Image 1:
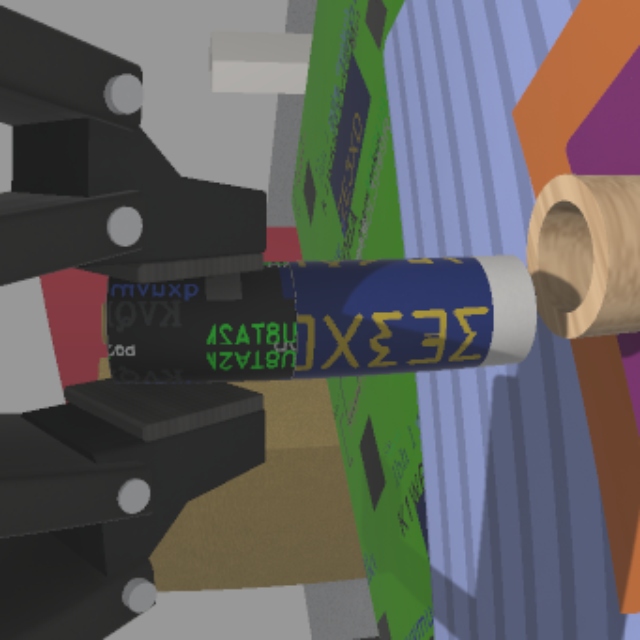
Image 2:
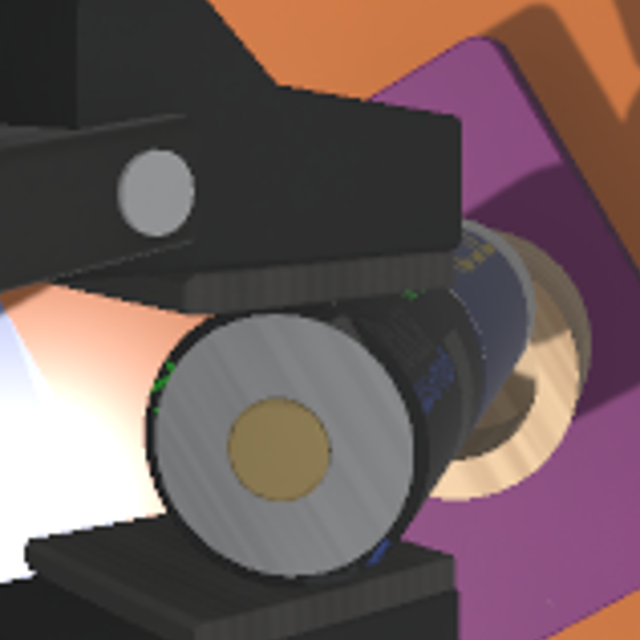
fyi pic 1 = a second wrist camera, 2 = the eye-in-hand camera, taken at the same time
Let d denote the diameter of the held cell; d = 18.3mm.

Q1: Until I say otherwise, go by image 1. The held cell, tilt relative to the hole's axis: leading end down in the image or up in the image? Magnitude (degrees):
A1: 0 degrees

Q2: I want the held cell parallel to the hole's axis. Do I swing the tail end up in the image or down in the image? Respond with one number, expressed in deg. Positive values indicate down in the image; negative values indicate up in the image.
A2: 0

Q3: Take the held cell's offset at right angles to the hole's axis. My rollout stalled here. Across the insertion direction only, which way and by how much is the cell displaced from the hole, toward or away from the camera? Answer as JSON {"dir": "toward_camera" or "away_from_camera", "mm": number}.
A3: {"dir": "away_from_camera", "mm": 2}

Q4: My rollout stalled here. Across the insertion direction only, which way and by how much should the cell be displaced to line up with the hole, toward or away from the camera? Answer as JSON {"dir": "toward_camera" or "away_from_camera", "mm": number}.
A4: {"dir": "toward_camera", "mm": 2}
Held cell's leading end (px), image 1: [513, 309]
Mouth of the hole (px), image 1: [563, 256]
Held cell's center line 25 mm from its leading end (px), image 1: [370, 317]
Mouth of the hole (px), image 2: [449, 374]
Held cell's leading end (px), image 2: [446, 306]
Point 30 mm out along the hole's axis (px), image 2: [398, 435]
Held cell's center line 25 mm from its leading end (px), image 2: [401, 345]
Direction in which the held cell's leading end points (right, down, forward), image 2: [0.08, 0.00, 1.00]
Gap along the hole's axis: 9 mm
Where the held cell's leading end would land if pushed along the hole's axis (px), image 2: [459, 294]
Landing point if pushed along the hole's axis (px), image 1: [558, 306]

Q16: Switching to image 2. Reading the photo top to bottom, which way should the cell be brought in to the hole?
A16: Toward the bottom

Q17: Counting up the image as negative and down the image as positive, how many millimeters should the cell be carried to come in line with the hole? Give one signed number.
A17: +9 mm
